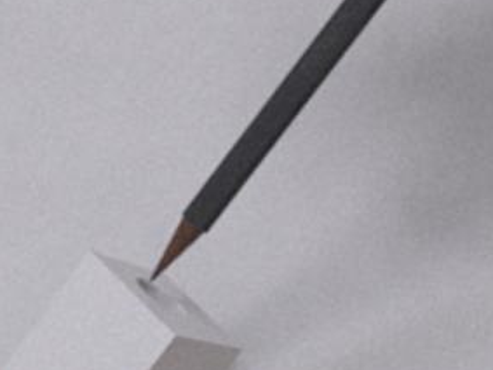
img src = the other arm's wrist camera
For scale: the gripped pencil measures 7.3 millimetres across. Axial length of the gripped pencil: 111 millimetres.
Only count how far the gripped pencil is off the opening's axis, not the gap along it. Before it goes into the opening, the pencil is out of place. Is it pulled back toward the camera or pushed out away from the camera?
Pulled back
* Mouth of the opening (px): (162, 297)
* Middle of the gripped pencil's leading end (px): (150, 281)
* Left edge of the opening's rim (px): (138, 279)
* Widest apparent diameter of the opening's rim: 60 px
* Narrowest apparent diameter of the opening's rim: 13 px
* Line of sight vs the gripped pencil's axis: 77°
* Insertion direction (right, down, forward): [-0.60, 0.78, 0.17]
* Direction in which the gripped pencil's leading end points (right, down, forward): [-0.60, 0.78, 0.18]
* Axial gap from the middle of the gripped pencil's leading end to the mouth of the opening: 2 mm
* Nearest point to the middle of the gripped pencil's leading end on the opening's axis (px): (167, 290)
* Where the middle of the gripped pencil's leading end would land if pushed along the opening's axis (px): (145, 288)
